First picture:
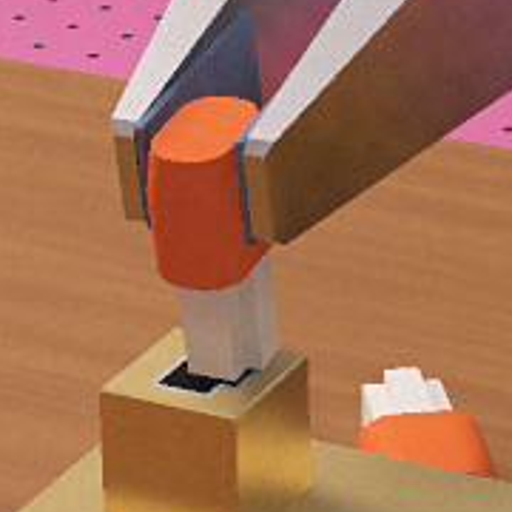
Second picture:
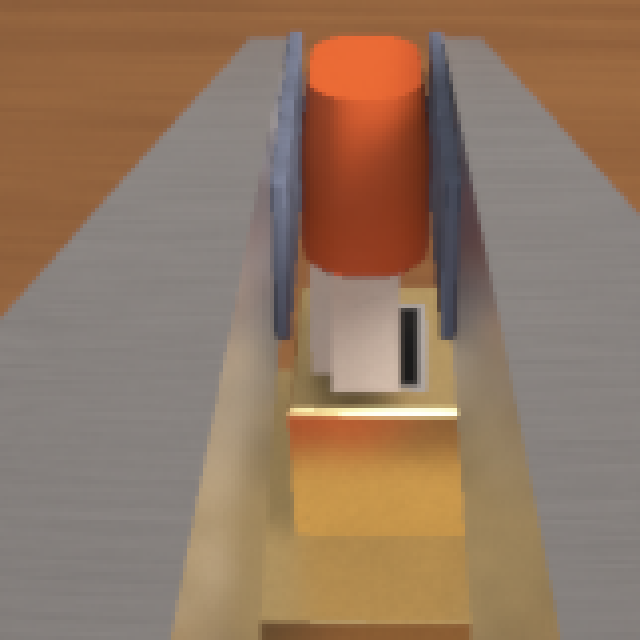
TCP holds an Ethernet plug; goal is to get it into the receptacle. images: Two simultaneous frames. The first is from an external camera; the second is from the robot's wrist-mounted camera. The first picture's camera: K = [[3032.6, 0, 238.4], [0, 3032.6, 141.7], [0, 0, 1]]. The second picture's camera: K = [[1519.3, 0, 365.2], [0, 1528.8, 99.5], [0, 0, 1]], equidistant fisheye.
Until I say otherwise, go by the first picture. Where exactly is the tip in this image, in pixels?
[232, 353]
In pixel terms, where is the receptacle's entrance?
[204, 369]
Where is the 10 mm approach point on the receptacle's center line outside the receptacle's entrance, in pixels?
[202, 297]
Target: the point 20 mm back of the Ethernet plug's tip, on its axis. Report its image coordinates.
[215, 218]
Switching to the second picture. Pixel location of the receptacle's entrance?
[385, 346]
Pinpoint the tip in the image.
[365, 362]
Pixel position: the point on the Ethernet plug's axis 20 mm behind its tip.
[365, 188]
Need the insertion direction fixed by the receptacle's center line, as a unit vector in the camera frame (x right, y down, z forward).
[0.01, 0.84, 0.54]
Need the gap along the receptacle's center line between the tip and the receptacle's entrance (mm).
1.1
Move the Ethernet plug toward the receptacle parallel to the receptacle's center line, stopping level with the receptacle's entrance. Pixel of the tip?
[365, 369]
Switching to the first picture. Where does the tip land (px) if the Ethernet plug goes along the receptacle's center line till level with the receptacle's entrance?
[232, 361]
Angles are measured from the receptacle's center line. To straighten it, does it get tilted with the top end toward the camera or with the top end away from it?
Top away
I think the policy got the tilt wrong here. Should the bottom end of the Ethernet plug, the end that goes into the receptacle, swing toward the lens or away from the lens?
toward
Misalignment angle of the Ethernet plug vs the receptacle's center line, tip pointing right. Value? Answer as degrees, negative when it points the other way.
4.8
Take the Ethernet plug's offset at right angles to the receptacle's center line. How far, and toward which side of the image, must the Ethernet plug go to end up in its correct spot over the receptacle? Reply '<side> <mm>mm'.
left 3.5mm
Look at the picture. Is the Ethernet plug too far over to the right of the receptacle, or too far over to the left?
right
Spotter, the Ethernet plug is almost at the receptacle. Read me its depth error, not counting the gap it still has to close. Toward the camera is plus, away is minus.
-2.3 mm
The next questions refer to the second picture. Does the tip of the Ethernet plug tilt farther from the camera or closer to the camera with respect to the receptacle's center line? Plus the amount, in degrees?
9.3° closer
